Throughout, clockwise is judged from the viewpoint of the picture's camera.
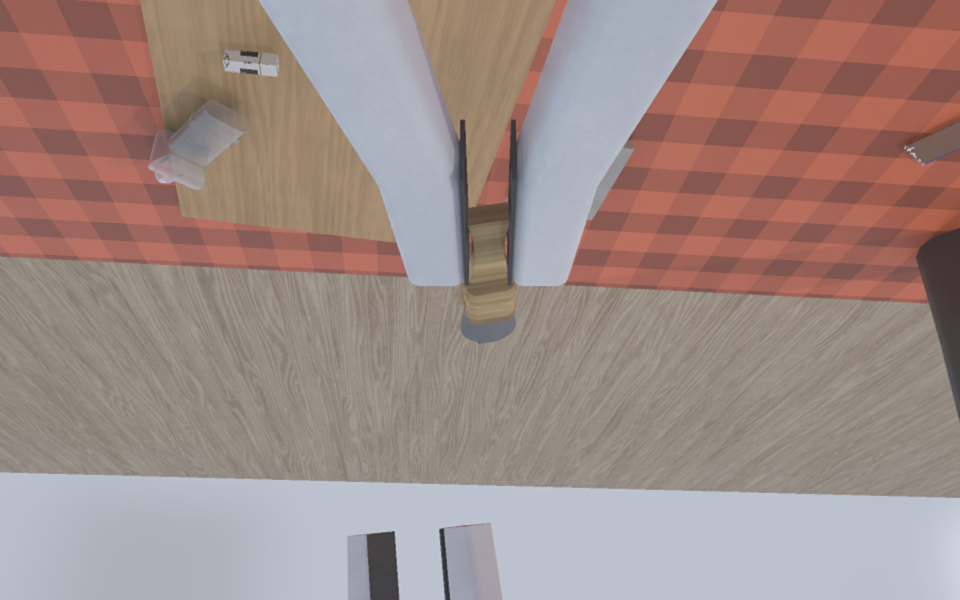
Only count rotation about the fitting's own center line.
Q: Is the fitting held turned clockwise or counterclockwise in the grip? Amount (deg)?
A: 10.4° counterclockwise
